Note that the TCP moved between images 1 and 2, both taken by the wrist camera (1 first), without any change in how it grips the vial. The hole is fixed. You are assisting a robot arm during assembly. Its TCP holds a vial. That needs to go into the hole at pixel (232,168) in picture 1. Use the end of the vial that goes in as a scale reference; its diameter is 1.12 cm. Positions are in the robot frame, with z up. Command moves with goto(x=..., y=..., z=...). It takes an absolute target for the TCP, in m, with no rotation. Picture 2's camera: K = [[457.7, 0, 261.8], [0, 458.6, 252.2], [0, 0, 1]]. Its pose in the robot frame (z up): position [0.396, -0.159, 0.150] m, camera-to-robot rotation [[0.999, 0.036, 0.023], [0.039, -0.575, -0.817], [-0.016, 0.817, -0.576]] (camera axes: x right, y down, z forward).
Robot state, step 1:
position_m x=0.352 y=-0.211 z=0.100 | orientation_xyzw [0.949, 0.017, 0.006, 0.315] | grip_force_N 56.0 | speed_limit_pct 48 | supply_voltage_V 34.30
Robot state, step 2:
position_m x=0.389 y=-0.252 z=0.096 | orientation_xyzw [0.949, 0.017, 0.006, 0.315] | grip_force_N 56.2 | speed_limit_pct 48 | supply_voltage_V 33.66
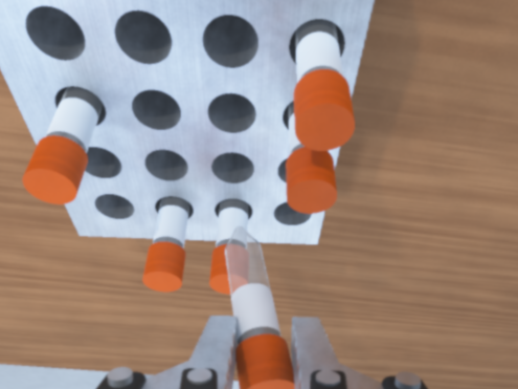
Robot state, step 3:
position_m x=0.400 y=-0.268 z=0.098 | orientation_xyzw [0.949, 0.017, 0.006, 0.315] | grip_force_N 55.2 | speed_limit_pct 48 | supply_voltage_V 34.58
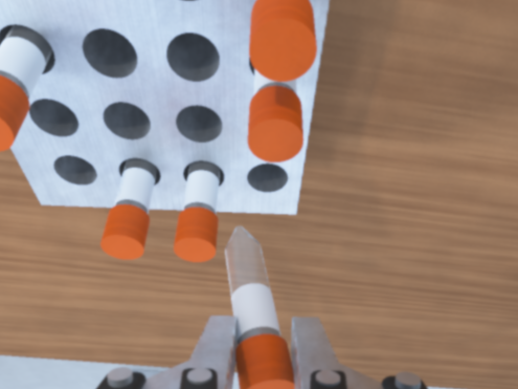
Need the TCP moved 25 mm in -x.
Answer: goto(x=0.375, y=-0.268, z=0.098)

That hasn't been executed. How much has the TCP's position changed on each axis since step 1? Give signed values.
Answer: x=0.048 y=-0.057 z=-0.002
